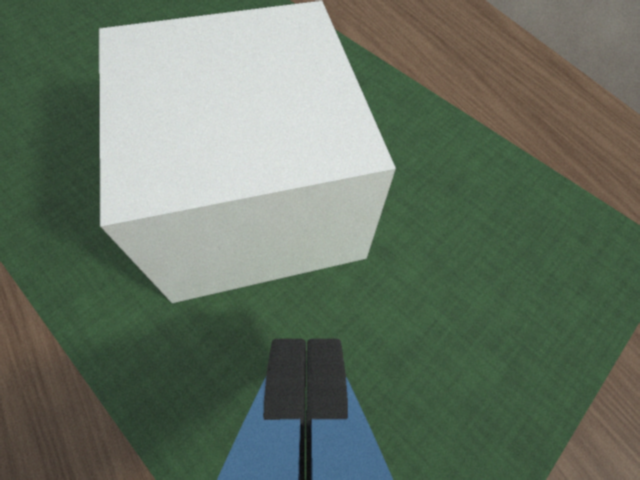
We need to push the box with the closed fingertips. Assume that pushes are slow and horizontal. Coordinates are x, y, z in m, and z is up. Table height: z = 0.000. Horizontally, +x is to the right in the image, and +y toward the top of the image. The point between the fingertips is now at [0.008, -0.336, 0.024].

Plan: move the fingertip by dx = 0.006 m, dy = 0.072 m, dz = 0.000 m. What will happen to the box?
It slides, and turns counterclockwise by about 30° (seen from above).

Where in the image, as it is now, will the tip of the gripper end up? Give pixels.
[325, 171]

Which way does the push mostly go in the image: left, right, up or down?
up

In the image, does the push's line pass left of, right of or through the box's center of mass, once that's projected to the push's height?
Right of it
